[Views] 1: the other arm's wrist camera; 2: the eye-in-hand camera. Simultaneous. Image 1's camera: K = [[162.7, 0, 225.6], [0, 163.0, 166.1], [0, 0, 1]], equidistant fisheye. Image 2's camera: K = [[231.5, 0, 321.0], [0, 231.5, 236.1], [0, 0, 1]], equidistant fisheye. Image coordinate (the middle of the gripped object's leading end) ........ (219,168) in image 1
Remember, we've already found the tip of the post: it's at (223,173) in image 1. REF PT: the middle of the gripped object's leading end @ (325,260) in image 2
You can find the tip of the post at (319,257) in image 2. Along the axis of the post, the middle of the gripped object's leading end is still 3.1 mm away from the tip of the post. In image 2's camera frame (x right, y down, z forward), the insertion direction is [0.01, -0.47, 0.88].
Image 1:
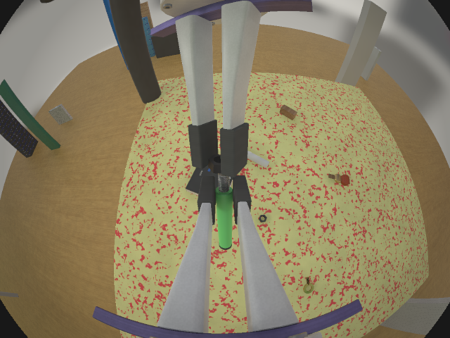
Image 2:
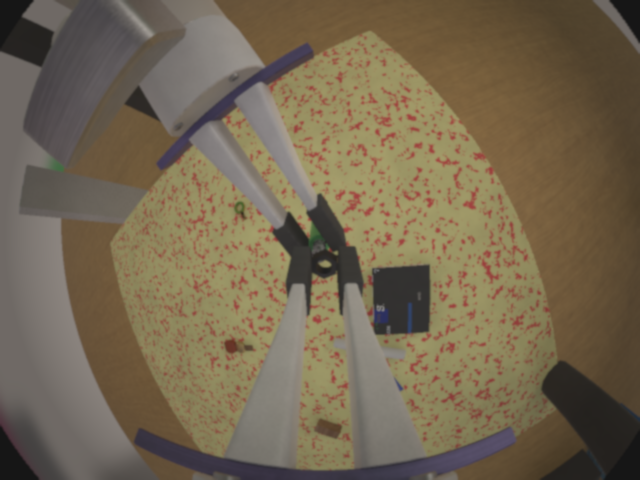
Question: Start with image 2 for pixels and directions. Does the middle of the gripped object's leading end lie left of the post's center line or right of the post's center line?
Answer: right
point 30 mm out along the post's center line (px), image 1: (222,129)
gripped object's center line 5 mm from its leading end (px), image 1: (219,161)
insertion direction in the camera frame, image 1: [0.01, 0.88, 0.47]
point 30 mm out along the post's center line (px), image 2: (317,294)
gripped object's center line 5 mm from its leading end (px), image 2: (324,265)
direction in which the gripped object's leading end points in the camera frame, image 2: [0.13, -0.43, 0.89]
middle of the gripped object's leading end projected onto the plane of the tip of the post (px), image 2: (325,257)
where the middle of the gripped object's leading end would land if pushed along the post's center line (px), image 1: (219,172)
